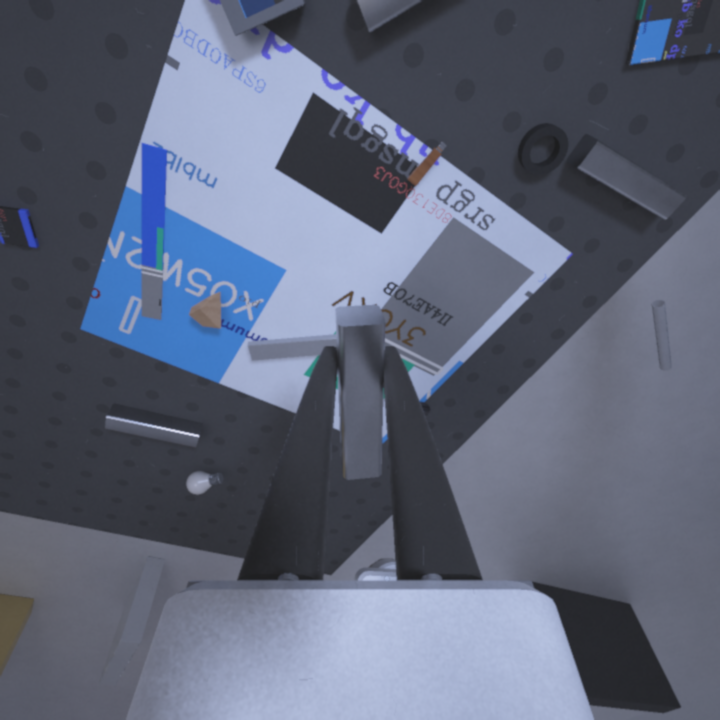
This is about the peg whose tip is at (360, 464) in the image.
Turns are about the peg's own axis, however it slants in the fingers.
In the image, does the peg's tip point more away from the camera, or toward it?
away
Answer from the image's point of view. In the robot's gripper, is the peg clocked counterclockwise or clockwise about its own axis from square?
counterclockwise
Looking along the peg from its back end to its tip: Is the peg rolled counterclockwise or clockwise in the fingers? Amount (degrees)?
counterclockwise, 7.2 degrees
